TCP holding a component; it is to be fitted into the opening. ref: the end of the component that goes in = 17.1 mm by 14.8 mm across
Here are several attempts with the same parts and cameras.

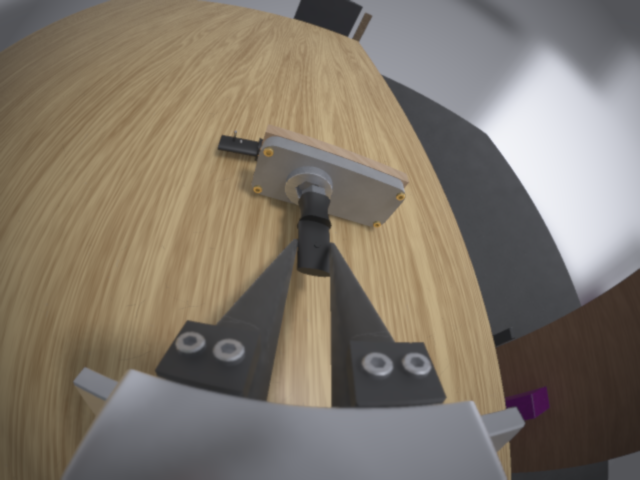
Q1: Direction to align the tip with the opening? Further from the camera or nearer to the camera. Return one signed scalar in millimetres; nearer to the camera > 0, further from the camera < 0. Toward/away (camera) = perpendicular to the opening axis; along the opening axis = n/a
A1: 0.1
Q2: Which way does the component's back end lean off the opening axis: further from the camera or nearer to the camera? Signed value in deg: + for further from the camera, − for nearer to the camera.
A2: -1
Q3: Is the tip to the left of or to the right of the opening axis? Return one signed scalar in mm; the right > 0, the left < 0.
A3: 4.0
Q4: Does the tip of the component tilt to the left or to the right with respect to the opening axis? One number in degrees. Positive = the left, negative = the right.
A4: 3

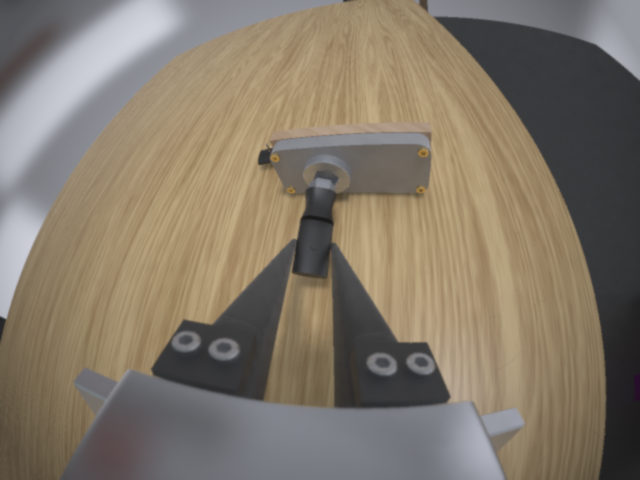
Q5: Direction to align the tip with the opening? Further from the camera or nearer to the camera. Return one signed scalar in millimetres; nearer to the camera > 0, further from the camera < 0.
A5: -3.5
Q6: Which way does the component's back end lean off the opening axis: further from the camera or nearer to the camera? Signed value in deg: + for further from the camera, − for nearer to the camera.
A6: 4
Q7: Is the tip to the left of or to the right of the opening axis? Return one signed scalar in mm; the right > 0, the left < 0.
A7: -1.6
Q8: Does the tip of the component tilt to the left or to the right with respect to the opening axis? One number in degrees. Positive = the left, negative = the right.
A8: 4
